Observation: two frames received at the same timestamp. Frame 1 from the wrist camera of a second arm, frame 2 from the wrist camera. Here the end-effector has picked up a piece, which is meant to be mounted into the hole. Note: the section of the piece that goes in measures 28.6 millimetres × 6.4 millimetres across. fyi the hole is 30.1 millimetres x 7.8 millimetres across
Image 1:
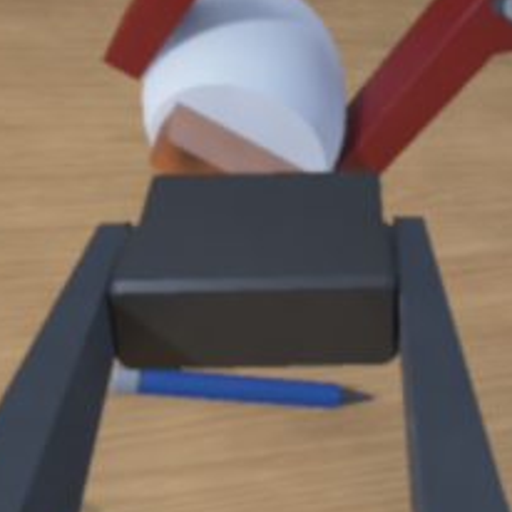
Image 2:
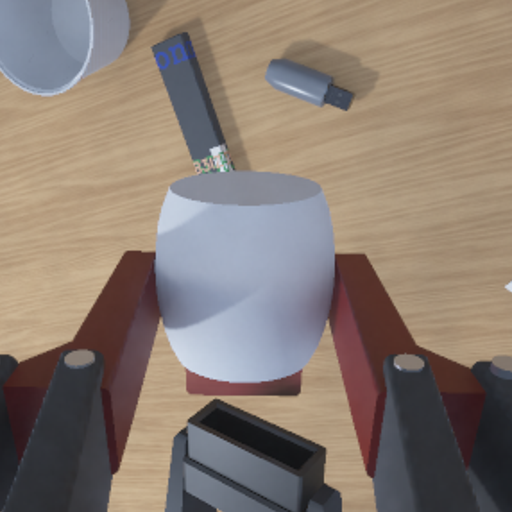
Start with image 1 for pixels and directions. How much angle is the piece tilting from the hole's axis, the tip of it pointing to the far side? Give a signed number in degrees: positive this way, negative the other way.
0

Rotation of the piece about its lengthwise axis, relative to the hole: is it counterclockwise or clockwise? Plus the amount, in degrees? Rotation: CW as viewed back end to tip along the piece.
Counterclockwise, 35°

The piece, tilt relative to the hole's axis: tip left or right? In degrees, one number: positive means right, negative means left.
0

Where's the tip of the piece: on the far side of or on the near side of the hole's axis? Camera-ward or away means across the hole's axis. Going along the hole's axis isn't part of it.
Far side

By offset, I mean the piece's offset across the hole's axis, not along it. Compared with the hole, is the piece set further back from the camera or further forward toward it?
Further back

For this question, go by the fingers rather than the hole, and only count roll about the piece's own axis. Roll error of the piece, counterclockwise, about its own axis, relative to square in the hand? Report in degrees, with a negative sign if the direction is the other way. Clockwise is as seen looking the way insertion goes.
0
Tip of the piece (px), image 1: [232, 191]
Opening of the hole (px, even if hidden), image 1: [267, 205]
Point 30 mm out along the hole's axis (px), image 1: [278, 96]
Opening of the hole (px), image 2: [254, 434]
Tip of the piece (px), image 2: [243, 388]
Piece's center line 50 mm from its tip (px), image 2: [245, 199]
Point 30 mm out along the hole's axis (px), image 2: [257, 331]
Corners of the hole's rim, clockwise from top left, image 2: [198, 419], [217, 405], [314, 449], [297, 467]
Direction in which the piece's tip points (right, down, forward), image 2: [0.00, 0.88, 0.47]
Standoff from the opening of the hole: 8.7 mm
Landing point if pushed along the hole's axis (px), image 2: [243, 415]
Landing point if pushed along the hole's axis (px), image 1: [226, 228]
